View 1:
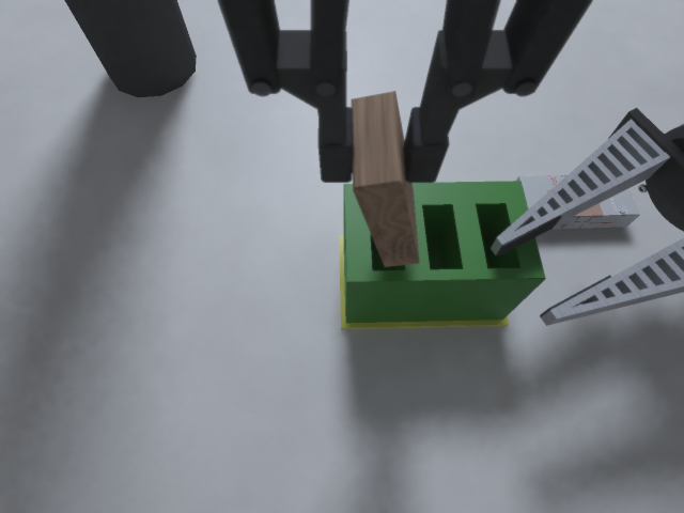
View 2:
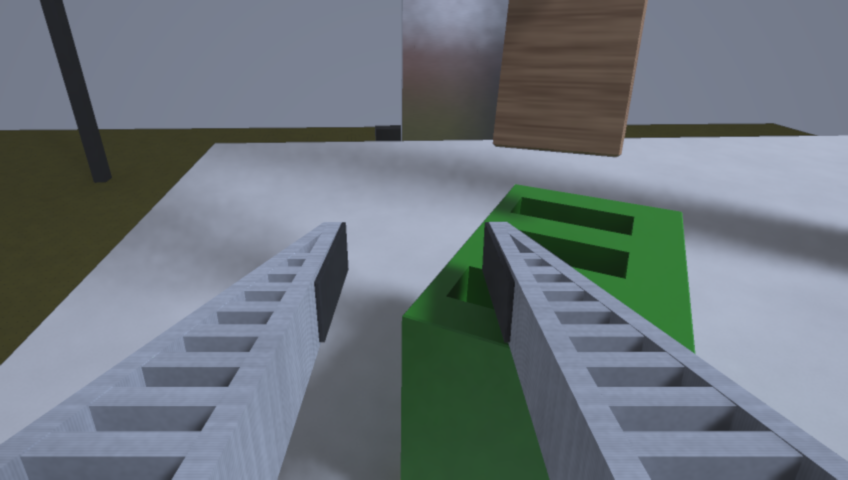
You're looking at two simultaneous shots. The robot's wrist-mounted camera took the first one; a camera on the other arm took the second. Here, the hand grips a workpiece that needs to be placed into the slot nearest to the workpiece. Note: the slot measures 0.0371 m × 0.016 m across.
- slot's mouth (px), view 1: [386, 236]
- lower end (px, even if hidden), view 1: [399, 228]
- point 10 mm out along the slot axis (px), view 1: [388, 226]
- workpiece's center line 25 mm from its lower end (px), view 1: [392, 200]
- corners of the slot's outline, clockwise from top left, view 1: [368, 205], [399, 205], [405, 270], [372, 270]
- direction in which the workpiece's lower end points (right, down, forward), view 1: [0.24, 0.39, 0.89]
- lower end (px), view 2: [556, 151]
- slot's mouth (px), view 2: [572, 214]
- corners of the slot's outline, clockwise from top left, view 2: [521, 196], [634, 216], [631, 235], [509, 212]
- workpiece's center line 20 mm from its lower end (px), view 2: [565, 83]
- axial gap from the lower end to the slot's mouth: 20.7 mm
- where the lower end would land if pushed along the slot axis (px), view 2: [546, 214]
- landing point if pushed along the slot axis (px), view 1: [394, 249]
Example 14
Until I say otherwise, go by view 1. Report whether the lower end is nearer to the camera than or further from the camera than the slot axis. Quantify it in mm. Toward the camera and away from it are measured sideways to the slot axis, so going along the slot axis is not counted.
6.3 mm nearer
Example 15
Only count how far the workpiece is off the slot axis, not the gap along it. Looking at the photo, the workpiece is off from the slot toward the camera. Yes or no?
Yes
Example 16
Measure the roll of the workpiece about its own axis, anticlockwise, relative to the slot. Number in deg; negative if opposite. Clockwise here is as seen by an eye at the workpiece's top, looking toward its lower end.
-1
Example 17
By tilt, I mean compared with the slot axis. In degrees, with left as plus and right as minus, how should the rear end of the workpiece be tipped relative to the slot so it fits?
-13°
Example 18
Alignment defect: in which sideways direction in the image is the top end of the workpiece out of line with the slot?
Left
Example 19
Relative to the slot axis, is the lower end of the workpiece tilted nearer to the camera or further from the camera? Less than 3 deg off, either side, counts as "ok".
further
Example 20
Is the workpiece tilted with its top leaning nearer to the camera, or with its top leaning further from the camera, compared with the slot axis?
nearer
